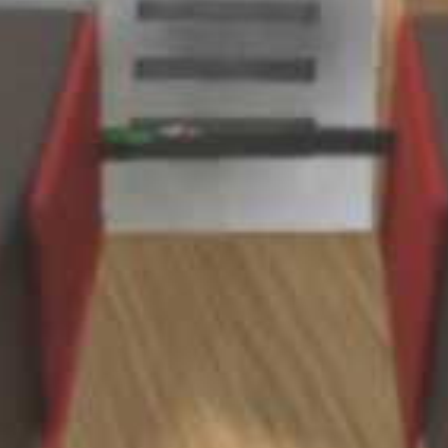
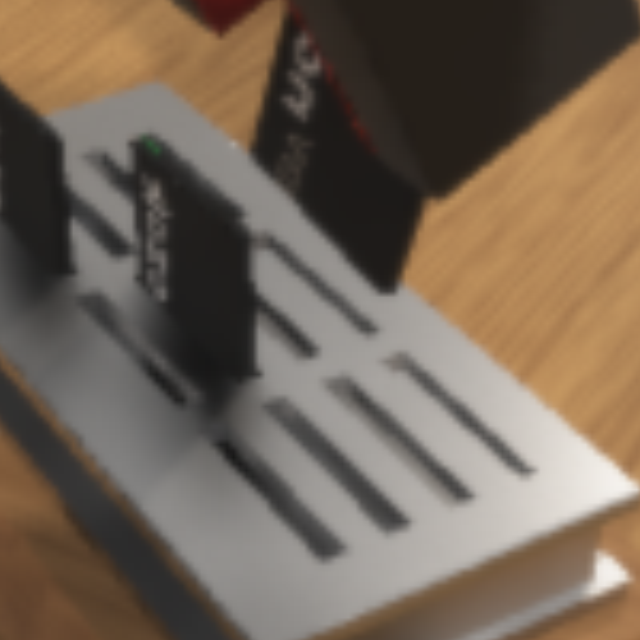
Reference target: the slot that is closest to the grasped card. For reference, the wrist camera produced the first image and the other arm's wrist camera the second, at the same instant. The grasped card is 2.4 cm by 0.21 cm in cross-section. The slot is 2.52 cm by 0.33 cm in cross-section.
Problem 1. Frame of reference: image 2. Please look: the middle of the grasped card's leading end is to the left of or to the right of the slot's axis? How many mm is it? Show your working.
Leading end at (319, 222), slot at (334, 462)
Gap along the axis ≈ 30.6 mm
Pushed straight in, it lands at (320, 467)
Its miss has a component of 14.2 px to the left
Scale that way ≈ 9.46 px/mm
Offset = 14.2 / 9.46 = 1.5 mm
Final answer: Left, 1.5 mm
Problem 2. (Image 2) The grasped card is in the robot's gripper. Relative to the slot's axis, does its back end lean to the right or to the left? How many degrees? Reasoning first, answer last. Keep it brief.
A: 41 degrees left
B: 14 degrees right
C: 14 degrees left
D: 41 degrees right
Leading end at (319, 222)
10 mm back along its center line: (344, 135)
If it were straight, that would be at (318, 132)
The difference has a component of 25.7 px to the right
At about 10.79 px/mm, that's 25.7 / 10.79 = 2.4 mm
Its back end leans asin(2.4 / 10) = 14° that way, so its leading end points to the left
Final answer: B
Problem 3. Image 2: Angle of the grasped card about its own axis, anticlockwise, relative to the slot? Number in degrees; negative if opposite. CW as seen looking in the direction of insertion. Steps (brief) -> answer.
Across its leading end, its midline runs from (310, 223) to (328, 221)
Matched to the slot, that would run from (310, 223) to (328, 221)
So it's rolled about 0°
Final answer: 0
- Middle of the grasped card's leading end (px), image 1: (216, 136)
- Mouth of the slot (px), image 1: (225, 70)
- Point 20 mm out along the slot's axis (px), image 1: (220, 100)
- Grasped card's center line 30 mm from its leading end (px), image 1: (252, 144)
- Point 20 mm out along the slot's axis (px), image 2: (335, 307)
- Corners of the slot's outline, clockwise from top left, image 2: (259, 405), (285, 395), (414, 523), (387, 535)
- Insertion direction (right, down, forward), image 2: [0.06, 0.71, 0.70]
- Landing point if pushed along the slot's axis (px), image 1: (224, 83)
